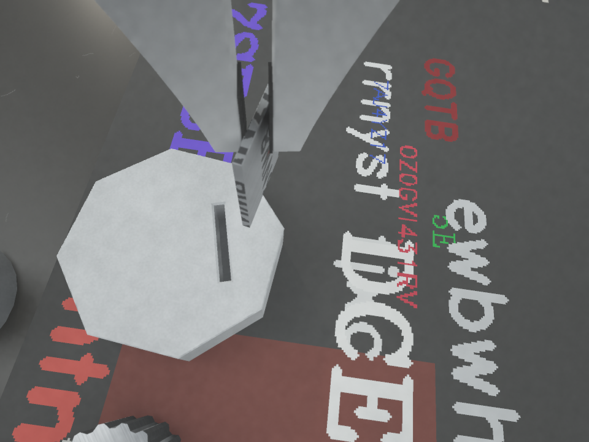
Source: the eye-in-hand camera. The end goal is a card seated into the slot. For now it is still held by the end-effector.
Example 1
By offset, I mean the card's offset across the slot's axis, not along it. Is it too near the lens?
No
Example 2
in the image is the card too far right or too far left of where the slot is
too far right
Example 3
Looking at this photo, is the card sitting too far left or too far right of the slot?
It's sitting too far right.
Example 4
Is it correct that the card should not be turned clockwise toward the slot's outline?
Yes
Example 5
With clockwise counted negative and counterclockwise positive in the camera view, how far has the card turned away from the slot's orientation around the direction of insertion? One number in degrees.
-26.5°
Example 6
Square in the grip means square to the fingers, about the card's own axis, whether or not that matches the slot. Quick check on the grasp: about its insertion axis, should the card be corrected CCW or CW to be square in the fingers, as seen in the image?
CCW
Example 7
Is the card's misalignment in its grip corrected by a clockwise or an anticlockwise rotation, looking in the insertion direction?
Anticlockwise
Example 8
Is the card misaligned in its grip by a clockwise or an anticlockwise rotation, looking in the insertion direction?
Clockwise
